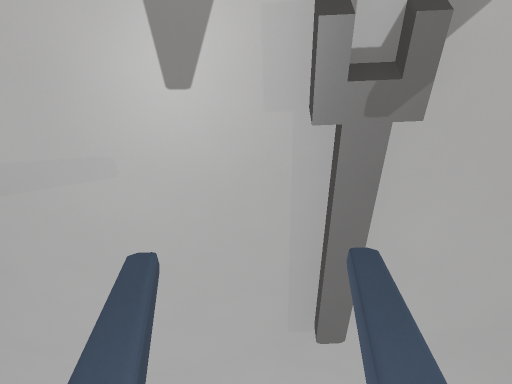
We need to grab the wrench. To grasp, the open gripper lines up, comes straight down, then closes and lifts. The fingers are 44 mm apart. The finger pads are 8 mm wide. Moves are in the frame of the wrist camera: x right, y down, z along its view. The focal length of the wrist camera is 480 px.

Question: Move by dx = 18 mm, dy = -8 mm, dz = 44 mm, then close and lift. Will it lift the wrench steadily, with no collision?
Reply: Yes.

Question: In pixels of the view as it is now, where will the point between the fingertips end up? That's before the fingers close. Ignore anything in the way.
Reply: (310, 215)

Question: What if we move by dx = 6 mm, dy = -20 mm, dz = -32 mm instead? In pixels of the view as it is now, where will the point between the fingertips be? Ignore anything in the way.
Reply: (288, 165)

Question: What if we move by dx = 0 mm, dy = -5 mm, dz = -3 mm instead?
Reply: (253, 237)

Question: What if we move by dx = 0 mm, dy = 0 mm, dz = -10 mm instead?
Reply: (252, 264)

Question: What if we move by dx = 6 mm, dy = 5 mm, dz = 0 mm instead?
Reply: (278, 280)

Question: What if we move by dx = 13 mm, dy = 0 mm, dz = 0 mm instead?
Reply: (308, 257)

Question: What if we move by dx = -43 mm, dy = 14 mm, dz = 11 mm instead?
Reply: (83, 307)

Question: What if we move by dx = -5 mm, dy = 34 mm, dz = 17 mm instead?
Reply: (234, 377)
